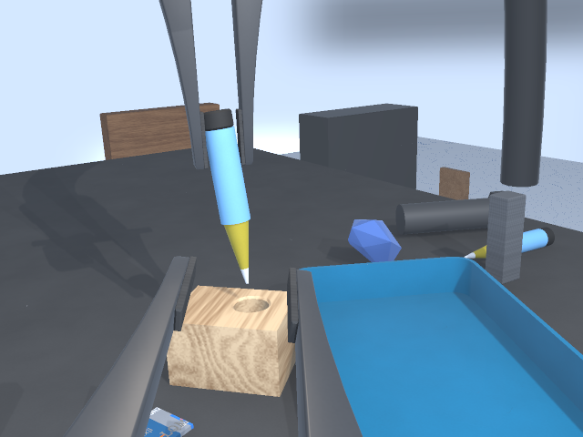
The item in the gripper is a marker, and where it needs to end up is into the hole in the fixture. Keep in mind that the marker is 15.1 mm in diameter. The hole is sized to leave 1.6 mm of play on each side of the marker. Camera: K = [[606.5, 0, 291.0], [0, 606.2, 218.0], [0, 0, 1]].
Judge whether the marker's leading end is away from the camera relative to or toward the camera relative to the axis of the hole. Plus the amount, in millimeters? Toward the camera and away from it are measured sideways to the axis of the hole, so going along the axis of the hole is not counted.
Toward, 1 mm
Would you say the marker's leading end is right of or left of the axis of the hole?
Left
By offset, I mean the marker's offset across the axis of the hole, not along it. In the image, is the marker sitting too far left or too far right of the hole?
Left
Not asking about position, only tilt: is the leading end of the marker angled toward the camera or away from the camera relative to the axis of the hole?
Toward
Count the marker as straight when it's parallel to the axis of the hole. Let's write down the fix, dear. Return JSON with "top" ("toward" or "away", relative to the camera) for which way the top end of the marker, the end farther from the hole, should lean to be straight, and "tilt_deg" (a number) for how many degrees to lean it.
{"top": "toward", "tilt_deg": 5}
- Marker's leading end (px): (247, 283)
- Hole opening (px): (251, 303)
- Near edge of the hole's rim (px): (251, 311)
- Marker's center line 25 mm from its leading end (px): (238, 236)
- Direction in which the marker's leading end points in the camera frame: [0.16, 0.96, 0.21]
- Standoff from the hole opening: 12 mm
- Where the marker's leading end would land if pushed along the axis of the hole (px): (248, 304)
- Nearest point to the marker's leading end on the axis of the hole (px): (249, 282)
